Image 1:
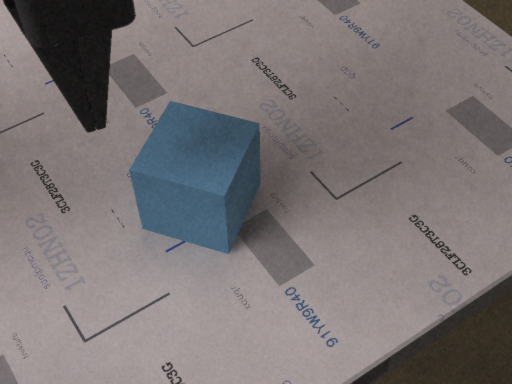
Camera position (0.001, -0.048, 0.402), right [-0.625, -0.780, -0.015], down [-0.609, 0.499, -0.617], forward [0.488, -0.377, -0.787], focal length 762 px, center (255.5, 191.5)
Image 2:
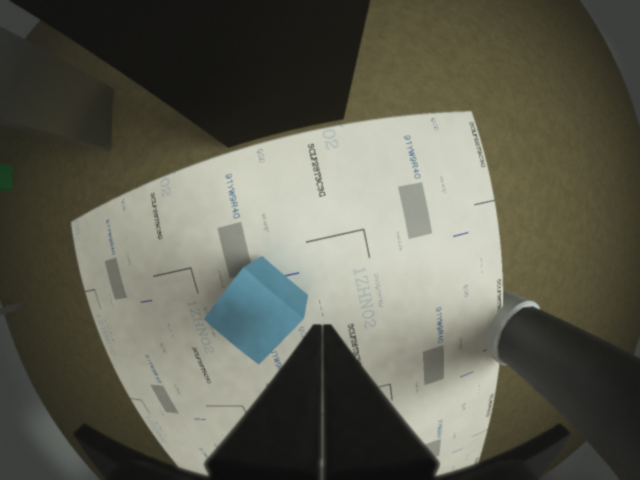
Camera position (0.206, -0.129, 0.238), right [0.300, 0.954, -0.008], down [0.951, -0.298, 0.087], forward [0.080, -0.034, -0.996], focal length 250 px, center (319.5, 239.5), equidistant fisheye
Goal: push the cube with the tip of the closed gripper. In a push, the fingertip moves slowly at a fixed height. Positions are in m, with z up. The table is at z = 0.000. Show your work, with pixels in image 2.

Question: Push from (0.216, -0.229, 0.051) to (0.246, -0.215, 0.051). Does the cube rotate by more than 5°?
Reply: Center of mass: (259, 307)
Path: (209, 268) to (236, 297)
The line of the push goes through the center of mass.
That leaves almost no lever to turn it.
Answer: No
